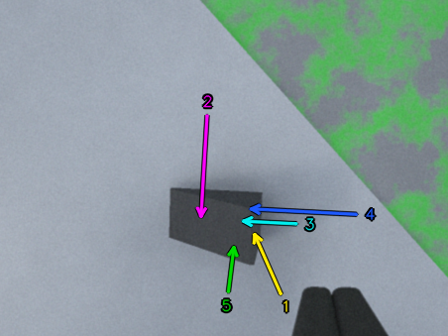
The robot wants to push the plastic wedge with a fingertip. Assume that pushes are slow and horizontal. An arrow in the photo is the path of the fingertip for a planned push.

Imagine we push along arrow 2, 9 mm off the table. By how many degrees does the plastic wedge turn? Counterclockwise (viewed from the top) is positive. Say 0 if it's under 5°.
29
